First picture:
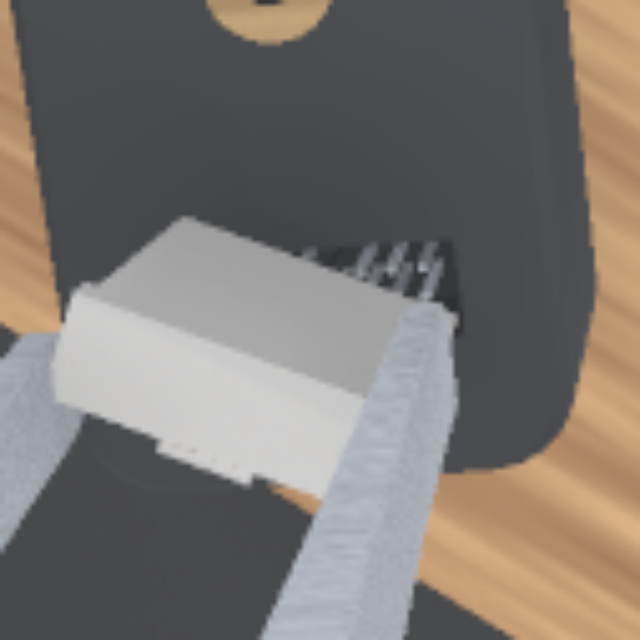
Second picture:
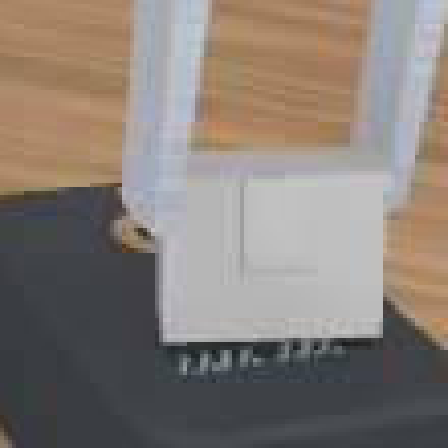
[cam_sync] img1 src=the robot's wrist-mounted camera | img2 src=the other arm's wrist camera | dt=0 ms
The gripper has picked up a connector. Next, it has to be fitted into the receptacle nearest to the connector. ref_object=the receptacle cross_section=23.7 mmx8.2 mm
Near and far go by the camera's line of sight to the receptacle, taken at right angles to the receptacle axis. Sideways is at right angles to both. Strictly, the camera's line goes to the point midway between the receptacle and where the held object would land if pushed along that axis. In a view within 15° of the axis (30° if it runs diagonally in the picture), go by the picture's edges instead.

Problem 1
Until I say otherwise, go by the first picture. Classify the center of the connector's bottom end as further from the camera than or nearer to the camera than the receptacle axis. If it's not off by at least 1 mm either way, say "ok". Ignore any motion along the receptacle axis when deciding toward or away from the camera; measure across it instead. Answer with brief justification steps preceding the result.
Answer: The first picture: leading end at [307, 308], receptacle at [310, 299]
The second picture: leading end at [267, 326], receptacle at [264, 341]
Let g be the gap along the axis, d the offset away from the first picture's camera, and s the offset to the right in the first picture
s ≈ 0.2 mm
In the first picture it looks 0.7 mm out along the axis: 0.48 g + 0.88 d = 0.7
In the second picture it looks 1.5 mm out along the axis: 0.88 g - 0.47 d + 0.01 s = 1.5
Solving: g = 1.6 mm, d = -0.1 mm
So: ok

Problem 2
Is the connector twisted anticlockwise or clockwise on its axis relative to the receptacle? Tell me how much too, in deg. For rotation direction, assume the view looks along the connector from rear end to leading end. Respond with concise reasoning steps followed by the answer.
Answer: Across its leading end, its midline runs from [171, 258] to [445, 358]
Matched to the receptacle, that would run from [166, 314] to [451, 301]
So it's rolled about 23° clockwise
So: clockwise, 23°

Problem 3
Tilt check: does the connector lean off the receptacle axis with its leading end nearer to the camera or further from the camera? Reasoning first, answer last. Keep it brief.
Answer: Leading end at [307, 308]
10 mm back along its center line: [263, 356]
If it were straight, that would be at [276, 370]
The difference has a component of 6.4 px nearer to the camera
At about 12.52 px/mm, that's 6.4 / 12.52 = 0.5 mm
Its rear end leans asin(0.5 / 10) = 3° that way, so its leading end points further from the camera
So: further

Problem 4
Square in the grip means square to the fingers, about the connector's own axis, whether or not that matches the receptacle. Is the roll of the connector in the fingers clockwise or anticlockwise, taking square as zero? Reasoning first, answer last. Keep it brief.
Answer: Across its leading end, its midline runs from [171, 258] to [445, 358]
Square in the fingers, that would run from [166, 315] to [451, 301]
So it's rolled about 23° clockwise
So: clockwise

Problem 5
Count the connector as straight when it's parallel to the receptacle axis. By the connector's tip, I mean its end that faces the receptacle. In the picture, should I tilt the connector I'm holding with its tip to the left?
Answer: Yes

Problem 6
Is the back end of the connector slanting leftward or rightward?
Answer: It slants leftward.

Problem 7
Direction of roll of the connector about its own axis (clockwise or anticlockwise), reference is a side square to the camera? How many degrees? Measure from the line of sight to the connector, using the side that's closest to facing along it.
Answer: anticlockwise, 23°
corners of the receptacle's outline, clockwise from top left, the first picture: [154, 261], [453, 239], [465, 335], [168, 357]
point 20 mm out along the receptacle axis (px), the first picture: [243, 428]
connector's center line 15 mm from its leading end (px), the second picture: [269, 194]
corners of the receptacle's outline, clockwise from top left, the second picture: [148, 336], [339, 310], [378, 346], [183, 374]
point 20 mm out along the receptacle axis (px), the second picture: [290, 170]
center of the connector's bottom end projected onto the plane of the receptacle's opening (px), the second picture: [265, 340]
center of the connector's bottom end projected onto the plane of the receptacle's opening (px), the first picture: [312, 298]

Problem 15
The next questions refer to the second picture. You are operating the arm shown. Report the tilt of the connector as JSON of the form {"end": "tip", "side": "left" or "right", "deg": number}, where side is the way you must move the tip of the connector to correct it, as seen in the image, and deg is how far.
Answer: {"end": "tip", "side": "left", "deg": 7}

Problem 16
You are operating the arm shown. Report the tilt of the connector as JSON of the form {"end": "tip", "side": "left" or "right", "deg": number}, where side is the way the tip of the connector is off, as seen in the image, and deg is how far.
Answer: {"end": "tip", "side": "right", "deg": 7}

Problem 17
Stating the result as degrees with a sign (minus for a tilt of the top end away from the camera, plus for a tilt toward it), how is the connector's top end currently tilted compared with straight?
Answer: -3°

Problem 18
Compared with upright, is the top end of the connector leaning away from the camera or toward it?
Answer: away
